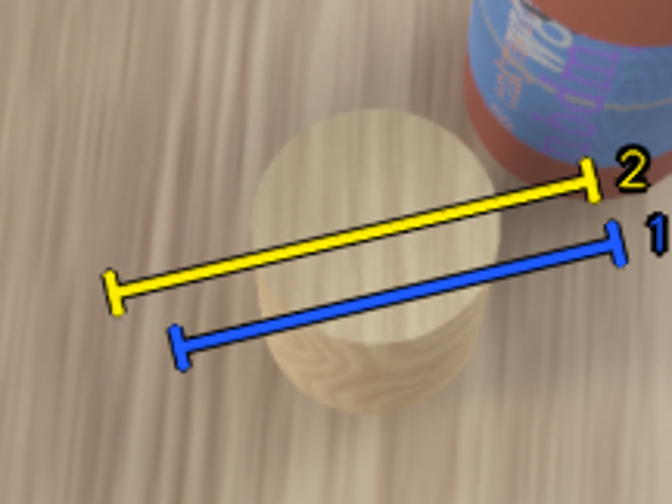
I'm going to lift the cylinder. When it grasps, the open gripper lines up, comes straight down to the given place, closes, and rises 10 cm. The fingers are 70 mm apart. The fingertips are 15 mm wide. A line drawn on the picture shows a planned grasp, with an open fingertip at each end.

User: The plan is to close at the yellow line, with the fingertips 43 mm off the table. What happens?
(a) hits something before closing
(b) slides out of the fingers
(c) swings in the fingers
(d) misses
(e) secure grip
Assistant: d
